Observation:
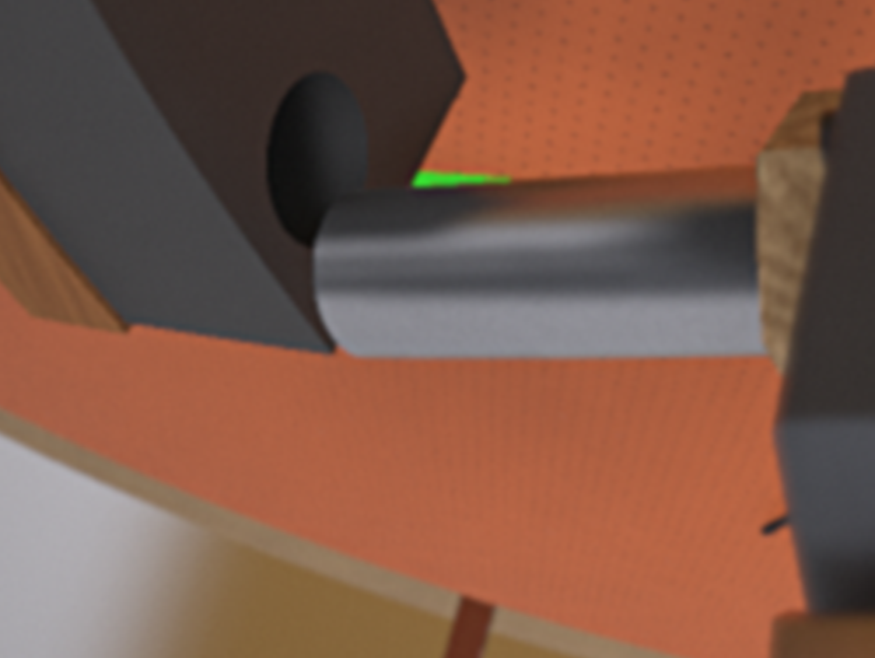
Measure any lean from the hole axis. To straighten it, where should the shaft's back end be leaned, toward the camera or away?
It should be leaned away from the camera.

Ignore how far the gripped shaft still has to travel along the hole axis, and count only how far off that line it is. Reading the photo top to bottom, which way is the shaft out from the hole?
Toward the bottom

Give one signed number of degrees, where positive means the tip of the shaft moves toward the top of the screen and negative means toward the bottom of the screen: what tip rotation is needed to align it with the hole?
6

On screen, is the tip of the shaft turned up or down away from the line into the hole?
down

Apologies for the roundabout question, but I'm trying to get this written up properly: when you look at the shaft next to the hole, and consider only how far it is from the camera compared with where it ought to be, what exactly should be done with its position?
Move it farther from the camera

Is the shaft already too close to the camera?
Yes
